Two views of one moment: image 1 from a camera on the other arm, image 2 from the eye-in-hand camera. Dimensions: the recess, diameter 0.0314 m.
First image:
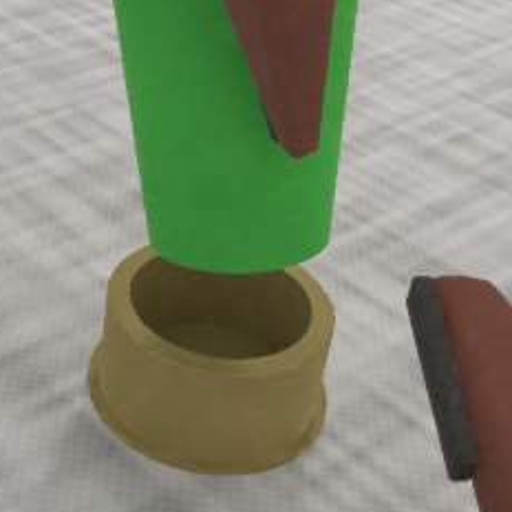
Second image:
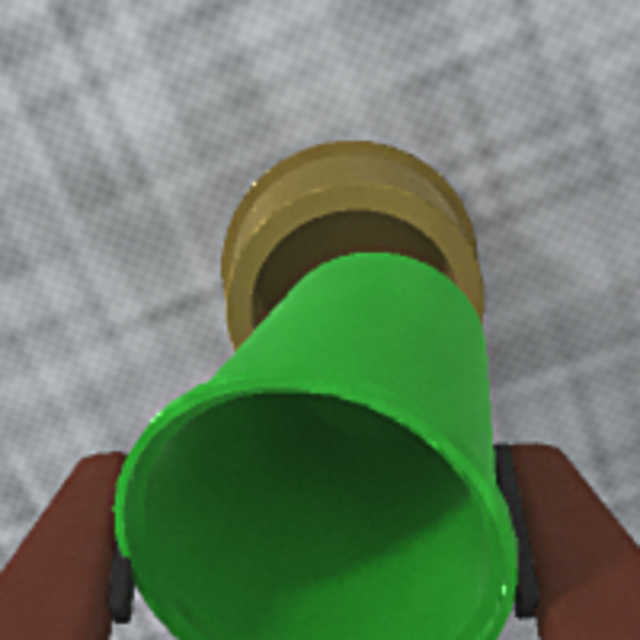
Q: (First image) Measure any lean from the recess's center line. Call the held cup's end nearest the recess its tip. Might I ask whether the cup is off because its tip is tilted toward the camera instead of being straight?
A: Yes
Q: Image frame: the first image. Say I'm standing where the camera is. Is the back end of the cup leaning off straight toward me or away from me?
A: Away
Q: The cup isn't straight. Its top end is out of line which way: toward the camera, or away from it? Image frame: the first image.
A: away
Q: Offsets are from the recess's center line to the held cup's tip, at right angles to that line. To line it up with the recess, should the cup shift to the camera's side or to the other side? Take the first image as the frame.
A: the other side
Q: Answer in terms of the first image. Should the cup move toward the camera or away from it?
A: away
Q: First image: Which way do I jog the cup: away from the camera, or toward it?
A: away
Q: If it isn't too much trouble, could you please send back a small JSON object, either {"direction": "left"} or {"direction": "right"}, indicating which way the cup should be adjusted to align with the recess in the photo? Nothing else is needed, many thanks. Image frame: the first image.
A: {"direction": "left"}
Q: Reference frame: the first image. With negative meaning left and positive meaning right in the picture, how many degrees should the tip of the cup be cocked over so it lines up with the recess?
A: -9.6°
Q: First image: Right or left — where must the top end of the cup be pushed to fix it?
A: It must be pushed to the right.
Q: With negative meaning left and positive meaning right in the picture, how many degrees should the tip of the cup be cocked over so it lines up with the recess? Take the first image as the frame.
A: -9.6°
